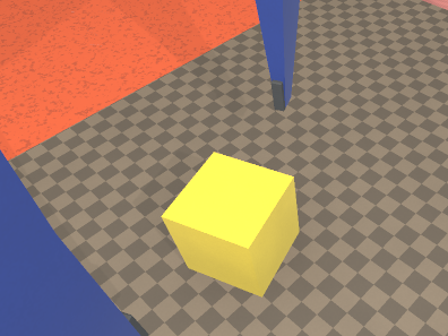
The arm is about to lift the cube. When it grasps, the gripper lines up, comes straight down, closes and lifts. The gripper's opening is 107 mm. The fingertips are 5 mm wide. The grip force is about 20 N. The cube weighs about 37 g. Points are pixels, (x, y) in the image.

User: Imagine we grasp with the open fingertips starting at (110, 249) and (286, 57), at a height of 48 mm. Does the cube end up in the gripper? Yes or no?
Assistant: No
